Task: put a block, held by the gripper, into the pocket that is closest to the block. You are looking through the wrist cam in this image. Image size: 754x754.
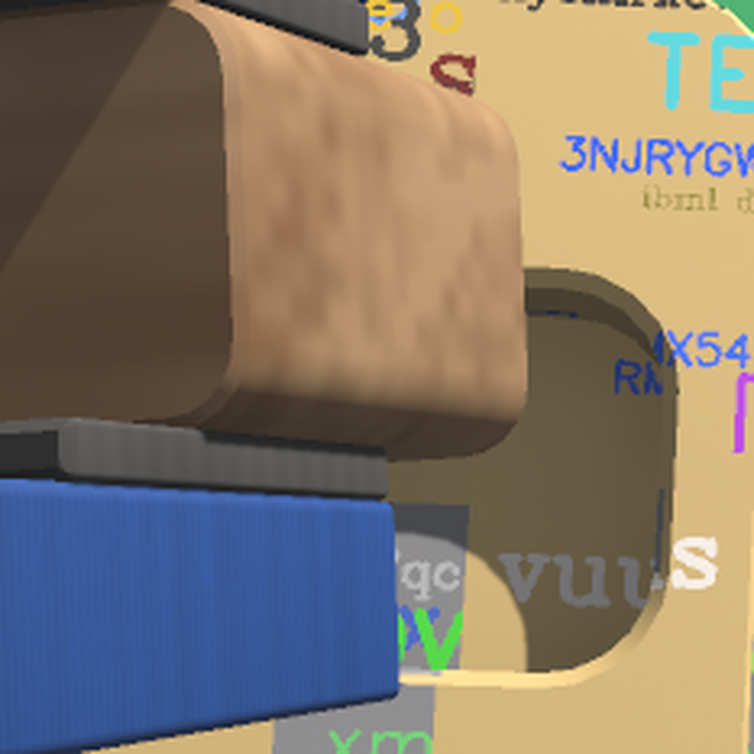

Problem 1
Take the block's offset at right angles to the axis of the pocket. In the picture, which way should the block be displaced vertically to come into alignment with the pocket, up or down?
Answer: Down
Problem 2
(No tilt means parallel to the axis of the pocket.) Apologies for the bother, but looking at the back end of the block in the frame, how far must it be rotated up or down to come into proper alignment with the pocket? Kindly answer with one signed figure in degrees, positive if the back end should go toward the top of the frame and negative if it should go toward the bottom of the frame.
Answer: +8.2°
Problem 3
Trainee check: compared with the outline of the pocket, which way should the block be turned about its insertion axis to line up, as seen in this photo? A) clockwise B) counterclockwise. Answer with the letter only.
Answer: A
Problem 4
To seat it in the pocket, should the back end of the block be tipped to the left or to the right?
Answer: right
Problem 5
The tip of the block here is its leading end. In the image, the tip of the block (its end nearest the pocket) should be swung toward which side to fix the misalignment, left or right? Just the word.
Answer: left
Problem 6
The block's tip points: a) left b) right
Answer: b
